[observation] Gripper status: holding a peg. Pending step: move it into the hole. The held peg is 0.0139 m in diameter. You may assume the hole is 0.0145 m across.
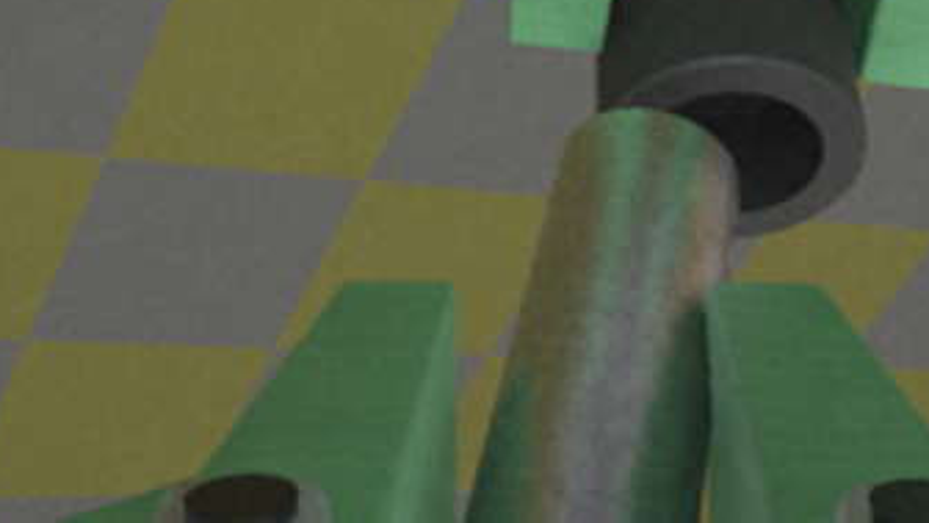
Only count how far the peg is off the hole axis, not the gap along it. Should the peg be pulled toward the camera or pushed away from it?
pushed
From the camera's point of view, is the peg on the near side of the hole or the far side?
The near side.
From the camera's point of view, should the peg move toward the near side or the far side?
Toward the far side.
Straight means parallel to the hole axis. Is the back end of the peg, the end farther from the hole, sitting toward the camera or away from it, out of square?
Toward the camera
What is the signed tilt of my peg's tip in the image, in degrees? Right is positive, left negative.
9°
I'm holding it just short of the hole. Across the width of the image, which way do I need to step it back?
To the right.
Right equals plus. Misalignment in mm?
-7 mm
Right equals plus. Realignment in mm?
7 mm
